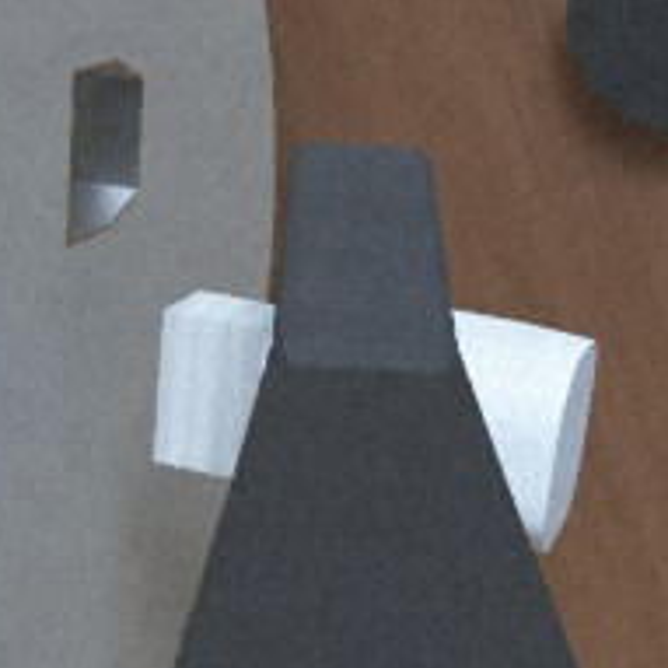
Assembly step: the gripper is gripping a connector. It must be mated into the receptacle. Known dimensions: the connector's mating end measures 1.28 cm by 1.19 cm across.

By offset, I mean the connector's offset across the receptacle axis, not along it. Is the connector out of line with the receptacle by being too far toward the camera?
No

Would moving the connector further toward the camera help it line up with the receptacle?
Yes

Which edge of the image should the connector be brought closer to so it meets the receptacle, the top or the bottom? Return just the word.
top
